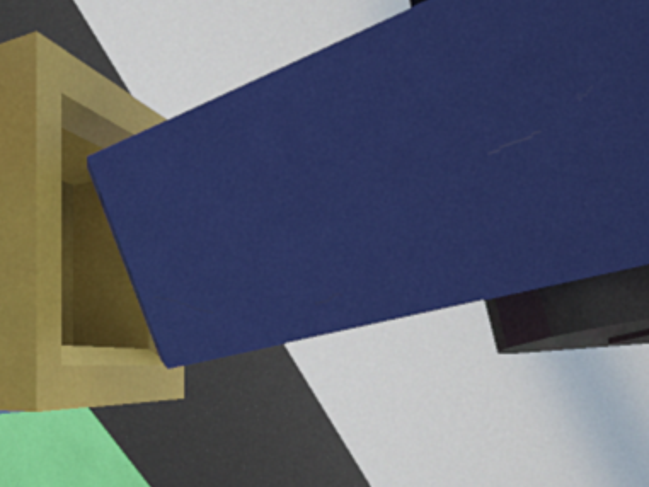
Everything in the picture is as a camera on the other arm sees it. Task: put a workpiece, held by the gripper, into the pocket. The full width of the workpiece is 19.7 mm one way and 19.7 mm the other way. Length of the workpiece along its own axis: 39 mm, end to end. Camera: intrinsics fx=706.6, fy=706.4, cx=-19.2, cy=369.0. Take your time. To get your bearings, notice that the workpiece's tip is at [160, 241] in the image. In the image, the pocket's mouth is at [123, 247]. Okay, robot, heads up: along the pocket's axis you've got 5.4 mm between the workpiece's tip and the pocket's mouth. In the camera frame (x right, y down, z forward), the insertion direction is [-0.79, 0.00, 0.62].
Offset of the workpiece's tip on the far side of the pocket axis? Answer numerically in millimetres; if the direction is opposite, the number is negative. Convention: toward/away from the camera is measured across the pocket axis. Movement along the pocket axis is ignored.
-3.0

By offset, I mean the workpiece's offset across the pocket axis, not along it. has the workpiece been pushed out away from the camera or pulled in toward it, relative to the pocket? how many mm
pulled in toward the camera, 3.0 mm

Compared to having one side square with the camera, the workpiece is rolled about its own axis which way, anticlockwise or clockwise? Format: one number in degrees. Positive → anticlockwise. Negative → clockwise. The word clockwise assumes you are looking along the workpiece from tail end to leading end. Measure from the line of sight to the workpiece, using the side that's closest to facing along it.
7

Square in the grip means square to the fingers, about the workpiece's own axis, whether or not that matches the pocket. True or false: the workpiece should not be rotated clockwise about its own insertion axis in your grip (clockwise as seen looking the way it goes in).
False

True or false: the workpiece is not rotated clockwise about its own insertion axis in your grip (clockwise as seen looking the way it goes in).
True

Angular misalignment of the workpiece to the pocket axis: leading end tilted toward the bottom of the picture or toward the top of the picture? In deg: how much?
12° down

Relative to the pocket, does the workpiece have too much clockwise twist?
No.

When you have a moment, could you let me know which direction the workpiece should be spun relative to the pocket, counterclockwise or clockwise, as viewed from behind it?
Clockwise
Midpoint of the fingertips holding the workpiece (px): [471, 120]
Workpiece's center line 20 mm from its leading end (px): [389, 162]
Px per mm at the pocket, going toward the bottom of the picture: 9.6
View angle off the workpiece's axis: 68°
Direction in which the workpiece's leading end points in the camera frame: [-0.75, 0.20, 0.62]
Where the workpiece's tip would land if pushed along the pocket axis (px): [110, 246]
